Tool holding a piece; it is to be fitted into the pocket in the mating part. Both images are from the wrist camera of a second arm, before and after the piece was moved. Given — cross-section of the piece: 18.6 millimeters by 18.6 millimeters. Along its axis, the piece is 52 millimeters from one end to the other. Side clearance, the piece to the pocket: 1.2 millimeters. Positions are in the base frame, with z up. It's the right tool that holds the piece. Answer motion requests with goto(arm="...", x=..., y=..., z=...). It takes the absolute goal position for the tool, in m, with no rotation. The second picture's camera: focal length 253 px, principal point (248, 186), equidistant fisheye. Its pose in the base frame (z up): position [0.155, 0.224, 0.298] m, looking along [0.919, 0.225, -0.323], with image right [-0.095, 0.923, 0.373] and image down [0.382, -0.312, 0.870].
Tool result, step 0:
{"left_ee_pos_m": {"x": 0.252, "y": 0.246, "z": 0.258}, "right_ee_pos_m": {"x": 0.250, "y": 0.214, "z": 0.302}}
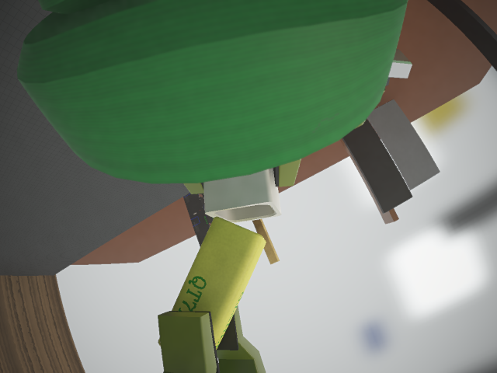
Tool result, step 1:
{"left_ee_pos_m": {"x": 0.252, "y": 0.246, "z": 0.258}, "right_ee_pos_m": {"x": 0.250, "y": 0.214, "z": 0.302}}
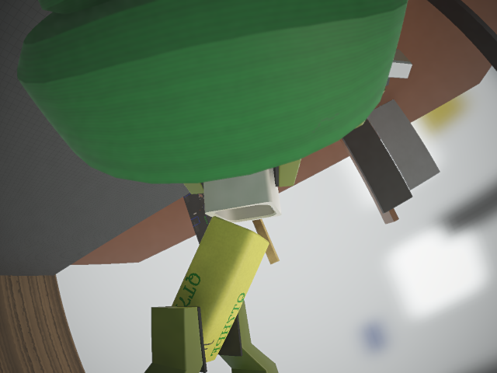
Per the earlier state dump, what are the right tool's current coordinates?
{"x": 0.250, "y": 0.214, "z": 0.302}
